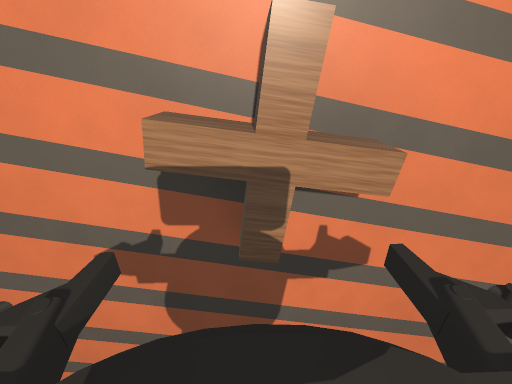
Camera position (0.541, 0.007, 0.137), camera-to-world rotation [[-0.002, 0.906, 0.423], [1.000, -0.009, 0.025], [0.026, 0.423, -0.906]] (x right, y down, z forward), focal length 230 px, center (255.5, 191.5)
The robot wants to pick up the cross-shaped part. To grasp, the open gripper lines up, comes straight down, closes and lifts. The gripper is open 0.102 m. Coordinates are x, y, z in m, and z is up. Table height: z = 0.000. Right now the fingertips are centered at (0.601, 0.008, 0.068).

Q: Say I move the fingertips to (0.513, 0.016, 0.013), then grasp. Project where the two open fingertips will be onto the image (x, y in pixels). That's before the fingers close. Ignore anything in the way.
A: (151, 13) and (384, 11)

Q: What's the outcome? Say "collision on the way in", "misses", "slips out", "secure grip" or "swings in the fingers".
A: secure grip

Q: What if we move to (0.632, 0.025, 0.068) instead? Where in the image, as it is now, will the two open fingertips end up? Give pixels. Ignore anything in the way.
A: (175, 317) and (407, 309)

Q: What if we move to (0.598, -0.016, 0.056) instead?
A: (73, 237) and (316, 230)
